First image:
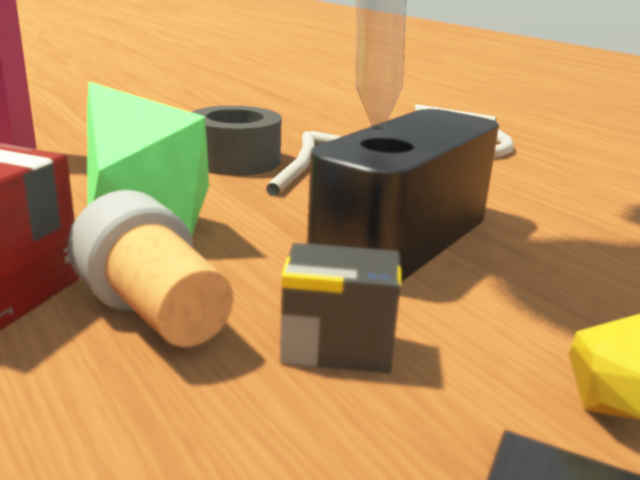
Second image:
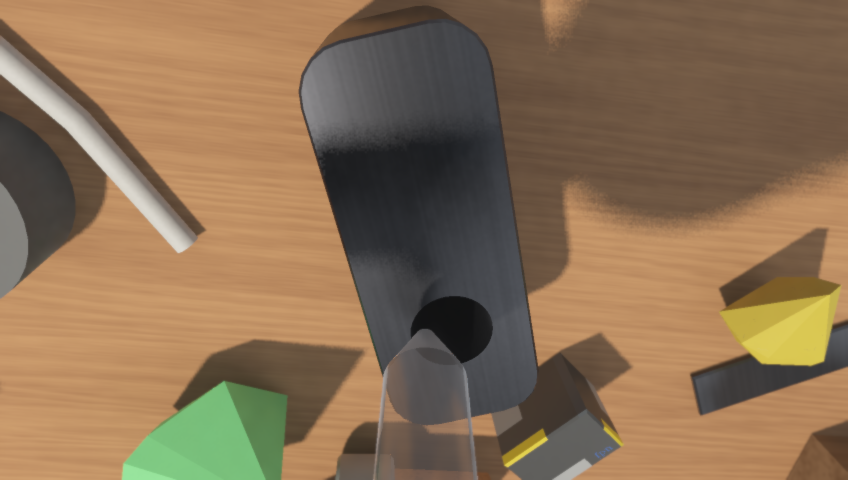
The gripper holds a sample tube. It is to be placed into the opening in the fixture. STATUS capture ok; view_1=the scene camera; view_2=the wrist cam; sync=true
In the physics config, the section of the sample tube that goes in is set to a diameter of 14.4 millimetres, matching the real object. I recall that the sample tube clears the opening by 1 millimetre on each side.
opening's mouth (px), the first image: [387, 145]
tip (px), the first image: [378, 128]
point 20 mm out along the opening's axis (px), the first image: [393, 78]
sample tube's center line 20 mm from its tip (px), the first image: [379, 61]
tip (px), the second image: [425, 336]
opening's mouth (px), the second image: [451, 331]
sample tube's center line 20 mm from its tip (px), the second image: [425, 411]
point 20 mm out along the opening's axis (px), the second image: [465, 400]
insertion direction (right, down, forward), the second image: [-0.07, -0.43, 0.90]
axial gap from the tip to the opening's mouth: 3.8 mm
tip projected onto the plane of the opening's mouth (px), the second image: [423, 325]
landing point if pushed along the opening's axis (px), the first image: [377, 140]
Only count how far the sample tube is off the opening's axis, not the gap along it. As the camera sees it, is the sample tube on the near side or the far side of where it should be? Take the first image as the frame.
the far side
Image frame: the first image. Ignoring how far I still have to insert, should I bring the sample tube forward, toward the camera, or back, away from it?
I should bring it forward.
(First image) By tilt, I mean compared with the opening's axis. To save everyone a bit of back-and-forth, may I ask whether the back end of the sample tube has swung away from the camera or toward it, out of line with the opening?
Away
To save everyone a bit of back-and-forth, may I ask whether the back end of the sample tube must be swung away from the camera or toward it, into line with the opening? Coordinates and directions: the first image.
Toward
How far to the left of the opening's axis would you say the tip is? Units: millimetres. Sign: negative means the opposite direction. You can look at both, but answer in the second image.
+5.3
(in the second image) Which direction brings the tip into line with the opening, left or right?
right
